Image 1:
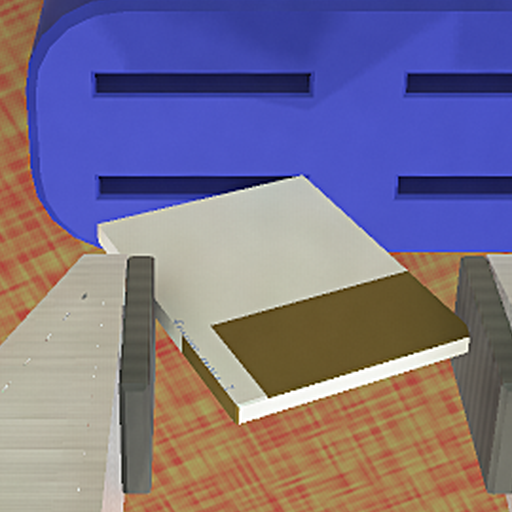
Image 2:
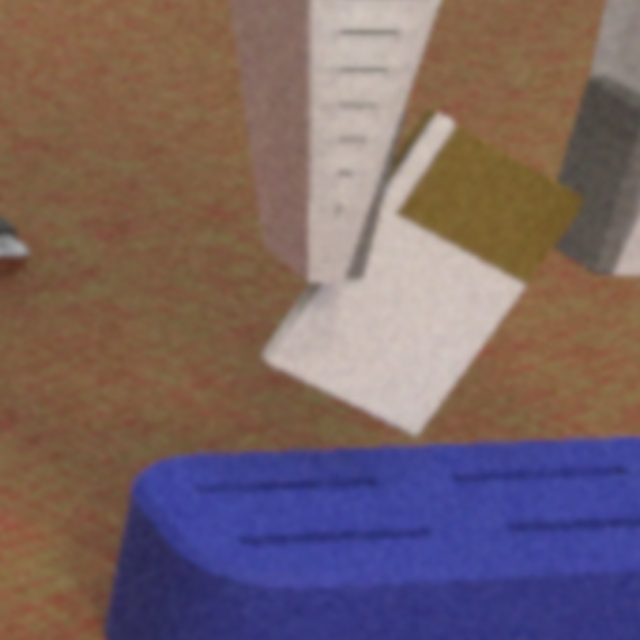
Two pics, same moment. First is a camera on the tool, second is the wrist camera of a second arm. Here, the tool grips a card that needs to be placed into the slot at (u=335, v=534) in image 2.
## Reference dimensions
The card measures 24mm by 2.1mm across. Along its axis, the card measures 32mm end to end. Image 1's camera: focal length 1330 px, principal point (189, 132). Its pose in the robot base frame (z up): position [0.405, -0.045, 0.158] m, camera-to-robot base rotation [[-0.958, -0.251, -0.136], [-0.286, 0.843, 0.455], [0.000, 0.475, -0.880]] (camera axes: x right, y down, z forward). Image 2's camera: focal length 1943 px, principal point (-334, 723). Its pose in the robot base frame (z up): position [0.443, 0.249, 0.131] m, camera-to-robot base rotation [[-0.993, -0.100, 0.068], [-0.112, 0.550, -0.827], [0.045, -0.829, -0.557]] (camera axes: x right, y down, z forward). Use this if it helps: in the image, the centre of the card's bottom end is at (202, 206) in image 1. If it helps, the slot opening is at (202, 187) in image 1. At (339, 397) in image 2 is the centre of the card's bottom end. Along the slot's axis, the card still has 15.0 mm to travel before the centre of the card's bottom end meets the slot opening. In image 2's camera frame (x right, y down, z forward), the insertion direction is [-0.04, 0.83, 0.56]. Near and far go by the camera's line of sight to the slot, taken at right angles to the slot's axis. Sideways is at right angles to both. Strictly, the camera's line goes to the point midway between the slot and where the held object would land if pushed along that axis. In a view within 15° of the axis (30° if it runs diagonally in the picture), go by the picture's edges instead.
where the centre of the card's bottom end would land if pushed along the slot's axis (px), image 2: (310, 509)
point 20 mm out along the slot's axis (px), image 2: (376, 381)
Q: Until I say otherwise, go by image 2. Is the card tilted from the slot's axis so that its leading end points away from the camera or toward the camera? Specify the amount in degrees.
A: 14.4 deg toward
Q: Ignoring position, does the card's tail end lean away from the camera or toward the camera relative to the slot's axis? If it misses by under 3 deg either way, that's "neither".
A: away
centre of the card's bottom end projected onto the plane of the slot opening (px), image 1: (201, 138)
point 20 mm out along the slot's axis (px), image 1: (203, 284)
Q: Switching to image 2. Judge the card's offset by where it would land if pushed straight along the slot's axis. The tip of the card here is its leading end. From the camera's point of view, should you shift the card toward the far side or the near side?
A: The near side
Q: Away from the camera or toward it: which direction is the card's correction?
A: Toward the camera.
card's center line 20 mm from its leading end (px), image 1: (293, 305)
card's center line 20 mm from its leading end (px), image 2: (443, 249)
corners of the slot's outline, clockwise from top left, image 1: (98, 177), (306, 177), (305, 196), (99, 196)
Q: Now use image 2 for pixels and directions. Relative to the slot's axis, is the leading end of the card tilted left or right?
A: left
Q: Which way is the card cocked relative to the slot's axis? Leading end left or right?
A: left
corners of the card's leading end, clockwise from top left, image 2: (259, 357), (407, 429), (416, 436), (267, 364)
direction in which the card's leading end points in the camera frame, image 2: [-0.45, 0.78, 0.42]
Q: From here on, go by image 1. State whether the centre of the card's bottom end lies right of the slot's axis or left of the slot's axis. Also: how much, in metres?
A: 0.0000 m
